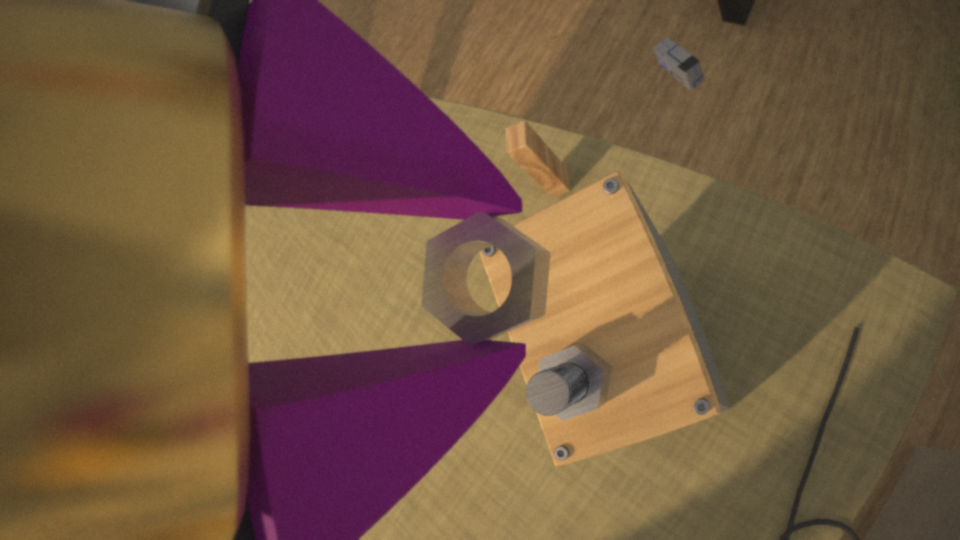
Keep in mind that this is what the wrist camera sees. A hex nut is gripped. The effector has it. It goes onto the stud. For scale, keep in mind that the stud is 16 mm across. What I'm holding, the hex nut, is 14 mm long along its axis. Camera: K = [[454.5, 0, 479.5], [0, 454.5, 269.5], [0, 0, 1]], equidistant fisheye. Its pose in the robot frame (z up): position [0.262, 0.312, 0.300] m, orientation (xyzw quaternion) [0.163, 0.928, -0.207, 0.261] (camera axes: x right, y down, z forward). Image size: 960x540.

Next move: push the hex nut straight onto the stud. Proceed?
No. Swing the hex nut's rear end 4.7 deg up in the image and 6.6 deg away from the camera, pivoting on its leading end. Move the hex nut 33.8 mm down in the image and 9.1 mm away from the camera. Then slide it straight on.
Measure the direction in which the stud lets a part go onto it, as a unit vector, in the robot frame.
[0.00, -0.24, -0.97]
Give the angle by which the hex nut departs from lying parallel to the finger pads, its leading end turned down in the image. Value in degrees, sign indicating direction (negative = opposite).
+1.3
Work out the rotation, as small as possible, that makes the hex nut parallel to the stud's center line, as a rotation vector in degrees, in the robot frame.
[6, 5, -1]
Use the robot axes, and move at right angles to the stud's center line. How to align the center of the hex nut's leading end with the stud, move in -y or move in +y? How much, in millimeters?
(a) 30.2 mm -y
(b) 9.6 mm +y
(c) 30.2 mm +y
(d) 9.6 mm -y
c
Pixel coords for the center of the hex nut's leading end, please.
(497, 279)
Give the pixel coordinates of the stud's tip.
(546, 393)
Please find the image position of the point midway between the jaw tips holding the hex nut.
(497, 278)
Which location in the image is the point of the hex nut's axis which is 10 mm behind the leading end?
(481, 278)
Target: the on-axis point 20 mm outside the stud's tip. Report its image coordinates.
(521, 404)
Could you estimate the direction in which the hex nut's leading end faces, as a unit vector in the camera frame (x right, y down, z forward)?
[0.38, 0.03, 0.93]
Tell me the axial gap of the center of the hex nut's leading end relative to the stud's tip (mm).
42.2
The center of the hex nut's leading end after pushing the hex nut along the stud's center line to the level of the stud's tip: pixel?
(556, 288)
